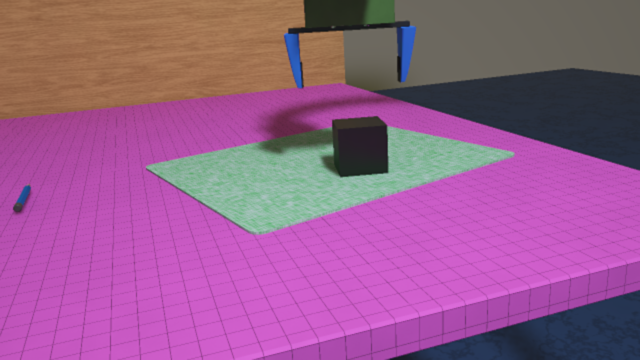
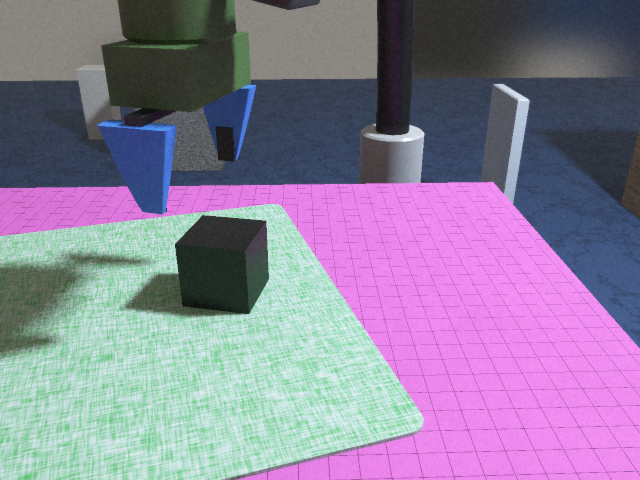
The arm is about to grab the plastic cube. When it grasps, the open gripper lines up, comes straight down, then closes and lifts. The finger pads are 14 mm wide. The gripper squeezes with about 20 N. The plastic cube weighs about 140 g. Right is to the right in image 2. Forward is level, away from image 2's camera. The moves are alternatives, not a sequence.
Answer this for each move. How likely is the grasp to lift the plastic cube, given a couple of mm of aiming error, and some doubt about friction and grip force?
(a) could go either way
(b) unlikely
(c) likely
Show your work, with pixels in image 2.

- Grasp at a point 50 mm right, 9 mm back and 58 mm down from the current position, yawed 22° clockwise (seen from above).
Open fingertips: (213, 287) and (309, 235)
Their height above the table: 36 mm
Way in: clear.
The fingers overlap it by 18 mm from their tips.
They meet a corner or a slope.
That's too steep for friction to hold.
Answer: b

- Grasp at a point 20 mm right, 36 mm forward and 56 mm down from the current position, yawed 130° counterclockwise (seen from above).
Open fingertips: (170, 243) and (294, 221)
Their height above the table: 37 mm
Way in: clear.
The fingers overlap it by 17 mm from their tips.
They meet a corner or a slope.
That's too steep for friction to hold.
Answer: b

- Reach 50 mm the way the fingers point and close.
Open fingertips: (166, 277) and (230, 217)
Their height above the table: 43 mm
Way in: clear.
The fingers overlap it by 10 mm from their tips.
Width at the pads: 54 mm
Once gripped, the pads press on it about 5° from head-on.
Weight: about 140 g
Center of mass: (225, 262), 16 mm horizontally from the middle of where it's gripped
The pads can hold that.
Answer: c

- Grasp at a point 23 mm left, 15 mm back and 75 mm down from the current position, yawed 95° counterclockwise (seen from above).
Open fingertips: (107, 275) and (236, 289)
Their height above the table: 18 mm
Way in: a finger hits the plastic cube at (238, 244).
Answer: b

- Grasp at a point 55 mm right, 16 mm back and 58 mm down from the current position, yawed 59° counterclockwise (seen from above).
Open fingertips: (232, 240) and (319, 290)
Their height above the table: 35 mm
Way in: a finger hits the plastic cube at (234, 217).
Answer: b
